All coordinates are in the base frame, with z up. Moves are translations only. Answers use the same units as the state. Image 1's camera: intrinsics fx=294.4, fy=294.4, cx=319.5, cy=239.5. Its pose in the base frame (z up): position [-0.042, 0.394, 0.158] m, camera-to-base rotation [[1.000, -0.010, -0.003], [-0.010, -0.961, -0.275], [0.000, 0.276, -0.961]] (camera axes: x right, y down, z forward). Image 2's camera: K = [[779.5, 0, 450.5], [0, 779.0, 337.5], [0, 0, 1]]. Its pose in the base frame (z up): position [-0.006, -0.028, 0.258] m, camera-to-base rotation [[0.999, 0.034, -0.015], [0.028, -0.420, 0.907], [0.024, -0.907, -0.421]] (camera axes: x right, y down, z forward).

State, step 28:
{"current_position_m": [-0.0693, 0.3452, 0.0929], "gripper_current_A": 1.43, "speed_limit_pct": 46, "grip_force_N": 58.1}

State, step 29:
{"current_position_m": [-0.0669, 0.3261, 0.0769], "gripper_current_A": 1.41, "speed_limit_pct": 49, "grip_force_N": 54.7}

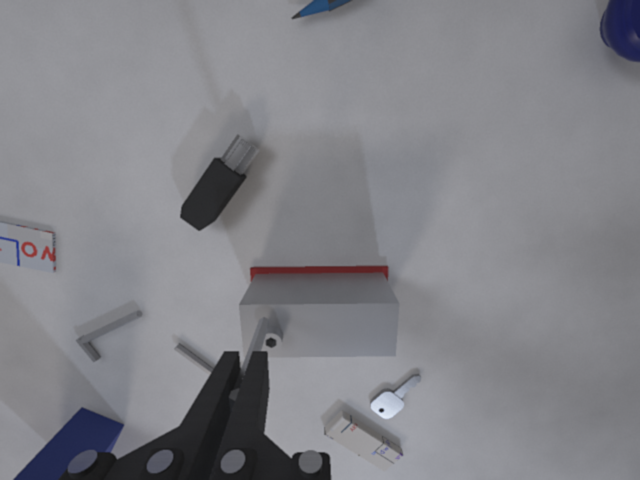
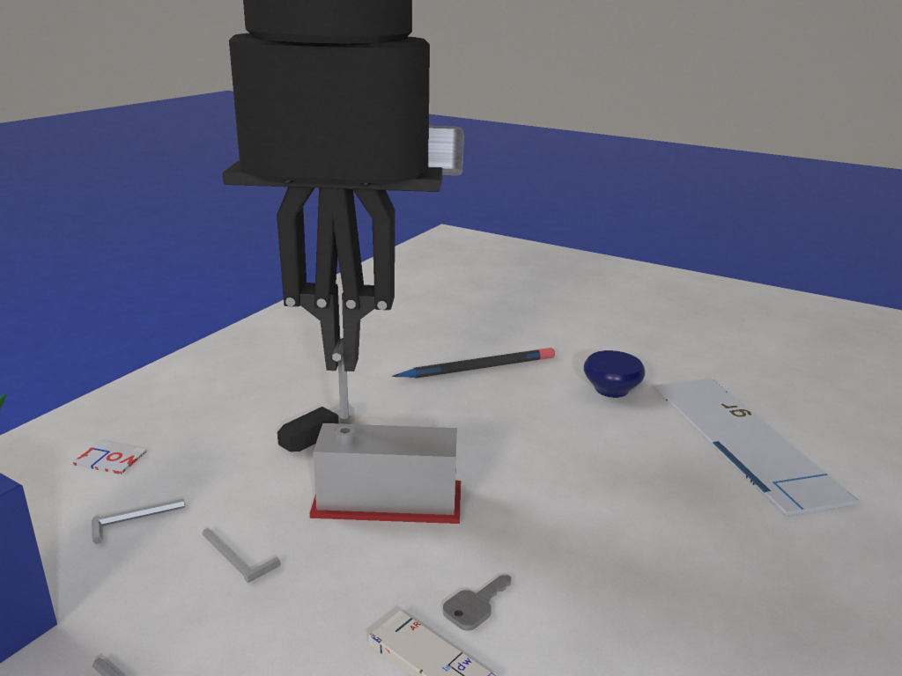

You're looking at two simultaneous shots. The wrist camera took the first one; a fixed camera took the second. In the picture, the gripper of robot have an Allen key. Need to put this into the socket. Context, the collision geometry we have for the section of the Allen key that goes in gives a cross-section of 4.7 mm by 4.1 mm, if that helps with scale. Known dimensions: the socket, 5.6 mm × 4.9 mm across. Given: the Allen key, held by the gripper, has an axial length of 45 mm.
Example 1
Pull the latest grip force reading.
54.7 N
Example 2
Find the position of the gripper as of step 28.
[-0.0693, 0.3452, 0.0929]
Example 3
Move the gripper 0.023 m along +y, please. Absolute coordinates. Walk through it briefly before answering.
Now at [-0.0669, 0.3261, 0.0769]
Move by [0.0000, 0.0230, 0.0000]
x: -0.0669 + 0.0000 = -0.0669
y: 0.3261 + 0.0230 = 0.3491
z: 0.0769 + 0.0000 = 0.0769
Answer: [-0.0669, 0.3491, 0.0769]
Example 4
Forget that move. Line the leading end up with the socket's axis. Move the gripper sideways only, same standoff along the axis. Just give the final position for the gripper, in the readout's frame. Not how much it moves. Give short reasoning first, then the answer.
Now at [-0.0669, 0.3261, 0.0769]
Move by [0.0020, -0.0115, 0.0000]
x: -0.0669 + 0.0020 = -0.0649
y: 0.3261 - 0.0115 = 0.3146
z: 0.0769 + 0.0000 = 0.0769
Answer: [-0.0649, 0.3146, 0.0769]
